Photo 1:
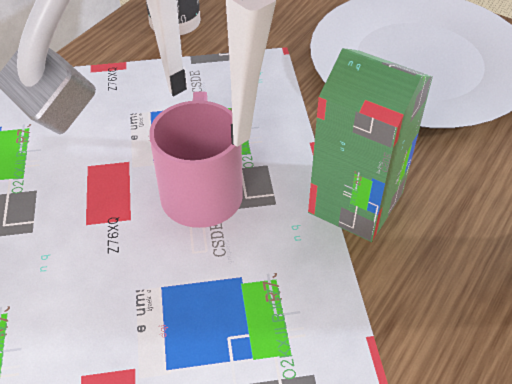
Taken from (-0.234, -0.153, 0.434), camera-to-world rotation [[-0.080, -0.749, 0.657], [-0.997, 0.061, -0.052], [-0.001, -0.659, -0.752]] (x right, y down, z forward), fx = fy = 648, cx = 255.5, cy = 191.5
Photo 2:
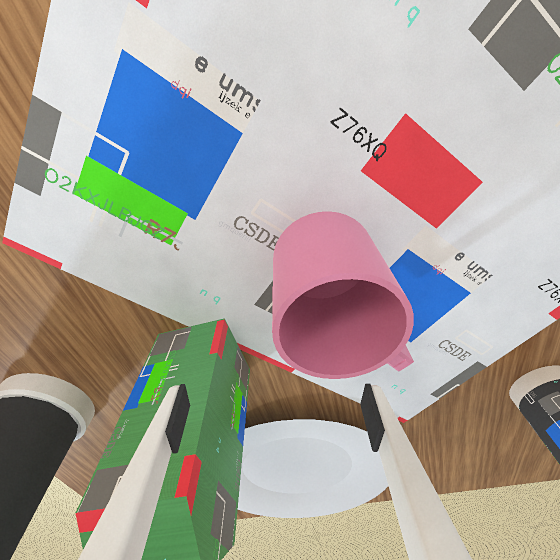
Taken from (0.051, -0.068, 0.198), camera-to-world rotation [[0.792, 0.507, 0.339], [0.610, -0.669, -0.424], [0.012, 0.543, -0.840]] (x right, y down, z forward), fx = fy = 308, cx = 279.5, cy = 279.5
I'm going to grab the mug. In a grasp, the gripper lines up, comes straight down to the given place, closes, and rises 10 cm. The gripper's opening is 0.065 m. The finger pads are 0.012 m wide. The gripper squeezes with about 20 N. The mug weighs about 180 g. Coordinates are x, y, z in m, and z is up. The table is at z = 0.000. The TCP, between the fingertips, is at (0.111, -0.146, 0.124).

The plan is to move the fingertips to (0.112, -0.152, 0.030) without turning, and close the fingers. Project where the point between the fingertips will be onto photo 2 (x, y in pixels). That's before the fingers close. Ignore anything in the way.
(271, 273)

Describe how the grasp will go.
It's held firmly, and lifts cleanly.

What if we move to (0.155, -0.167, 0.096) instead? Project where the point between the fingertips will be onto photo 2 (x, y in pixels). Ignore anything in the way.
(318, 400)

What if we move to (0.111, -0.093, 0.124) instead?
(383, 302)

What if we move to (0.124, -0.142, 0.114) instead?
(307, 380)

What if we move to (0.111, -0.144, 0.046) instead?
(277, 277)
